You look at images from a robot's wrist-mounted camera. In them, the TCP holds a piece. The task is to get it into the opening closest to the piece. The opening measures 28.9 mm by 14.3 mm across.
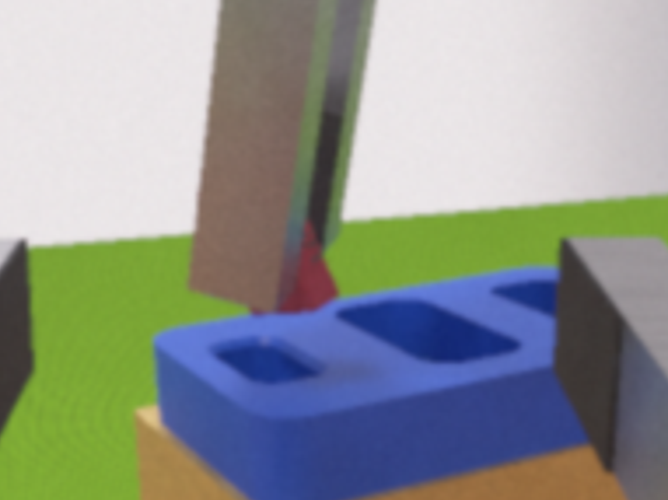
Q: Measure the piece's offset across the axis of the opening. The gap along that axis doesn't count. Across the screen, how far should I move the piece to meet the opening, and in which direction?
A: 6.4 mm to the left
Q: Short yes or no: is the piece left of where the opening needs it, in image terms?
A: No
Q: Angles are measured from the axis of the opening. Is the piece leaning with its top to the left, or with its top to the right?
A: Top to the left
